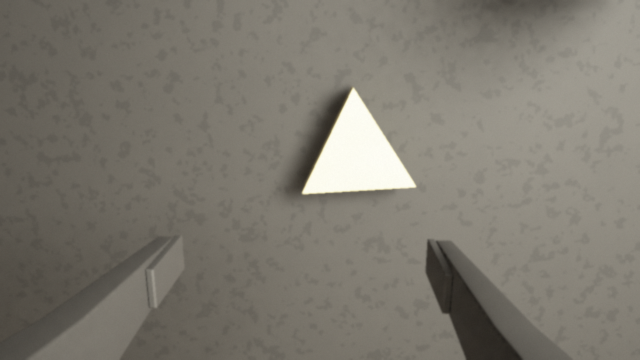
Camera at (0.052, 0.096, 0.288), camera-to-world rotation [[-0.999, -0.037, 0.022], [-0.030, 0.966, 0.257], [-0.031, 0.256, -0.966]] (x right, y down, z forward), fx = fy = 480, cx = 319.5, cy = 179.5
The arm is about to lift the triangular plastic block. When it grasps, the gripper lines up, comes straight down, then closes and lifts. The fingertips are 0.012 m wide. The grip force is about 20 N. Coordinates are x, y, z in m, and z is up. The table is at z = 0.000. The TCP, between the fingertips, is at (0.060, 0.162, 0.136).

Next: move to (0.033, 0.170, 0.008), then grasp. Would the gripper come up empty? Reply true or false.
false

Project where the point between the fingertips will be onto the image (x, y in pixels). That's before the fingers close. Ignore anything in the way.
(362, 181)

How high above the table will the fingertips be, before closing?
0.008 m
